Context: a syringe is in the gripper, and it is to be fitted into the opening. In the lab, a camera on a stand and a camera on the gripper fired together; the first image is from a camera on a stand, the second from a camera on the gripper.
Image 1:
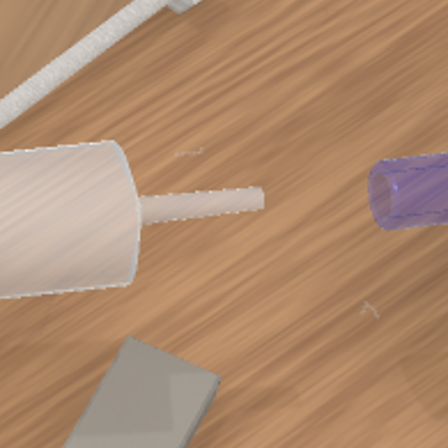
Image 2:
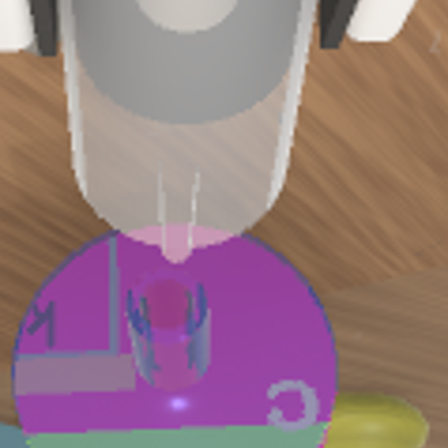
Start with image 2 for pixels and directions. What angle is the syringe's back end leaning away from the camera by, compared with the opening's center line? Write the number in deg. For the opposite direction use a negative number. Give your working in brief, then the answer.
If it were straight, the syringe would be seen about 24° from end-on
It's seen about 27° from end-on
Its back end leans 27 - 24 = 3° farther from the camera, so its leading end points closer to the camera
Answer: 3

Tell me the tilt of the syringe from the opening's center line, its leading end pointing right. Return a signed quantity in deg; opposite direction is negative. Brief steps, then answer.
Leading end at (175, 250)
30 mm back along its center line: (181, 117)
If it were straight, that would be at (165, 131)
The difference has a component of 17.1 px right
At about 9.69 px/mm, that's 17.1 / 9.69 = 1.8 mm
Its back end leans asin(1.8 / 30) = 3° that way, so its leading end points left
Answer: -3

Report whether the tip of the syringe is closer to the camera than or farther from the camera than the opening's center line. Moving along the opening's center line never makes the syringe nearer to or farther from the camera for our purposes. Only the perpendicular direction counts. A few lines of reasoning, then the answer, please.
Image 2: leading end at (175, 250), opening at (166, 304)
Image 1: leading end at (261, 197), opening at (381, 195)
Let g be the gap along the axis, d the offset away from image 2's camera, and s the offset to the right in image 2
s ≈ 1.9 mm
In image 2 it looks 6.5 mm out along the axis: 0.37 g + 0.93 d - 0.01 s = 6.5
In image 1 it looks 18.4 mm out along the axis: 0.92 g + 0.29 d + 0.25 s = 18.4
Solving: g = 19.8 mm, d = -0.8 mm
Answer: closer

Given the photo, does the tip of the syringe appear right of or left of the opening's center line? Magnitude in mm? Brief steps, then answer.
Leading end at (175, 250), opening at (166, 304)
Gap along the axis ≈ 19.7 mm
Pushed straight in, it lands at (180, 308)
Its miss has a component of 13.9 px right
Scale that way ≈ 7.3 px/mm
Offset = 13.9 / 7.3 = 1.9 mm
Answer: right, 1.9 mm
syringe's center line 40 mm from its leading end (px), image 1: (13, 224)
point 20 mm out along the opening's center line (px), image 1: (262, 210)
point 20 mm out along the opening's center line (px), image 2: (159, 244)
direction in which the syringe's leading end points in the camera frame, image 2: [0.02, 0.47, 0.88]
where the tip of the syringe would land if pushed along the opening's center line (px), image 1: (378, 183)

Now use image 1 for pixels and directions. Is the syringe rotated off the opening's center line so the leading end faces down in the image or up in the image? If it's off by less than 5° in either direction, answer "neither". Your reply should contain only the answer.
neither
